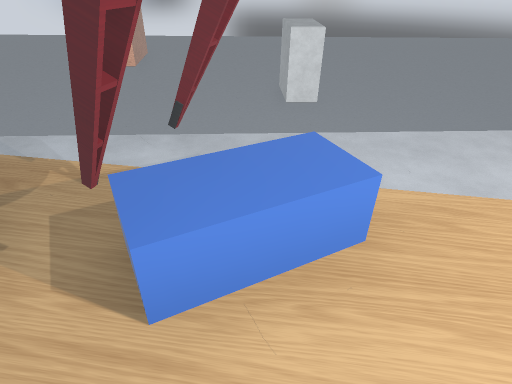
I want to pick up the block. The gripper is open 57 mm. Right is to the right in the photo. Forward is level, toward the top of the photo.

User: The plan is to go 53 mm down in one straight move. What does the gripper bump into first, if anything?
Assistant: The block
